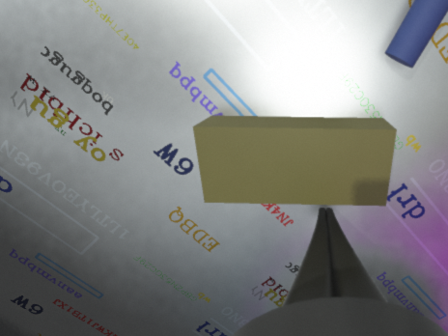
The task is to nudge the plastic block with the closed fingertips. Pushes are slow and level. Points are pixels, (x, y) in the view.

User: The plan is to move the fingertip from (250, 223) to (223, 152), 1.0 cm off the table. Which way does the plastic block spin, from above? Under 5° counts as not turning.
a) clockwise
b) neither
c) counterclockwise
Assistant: a
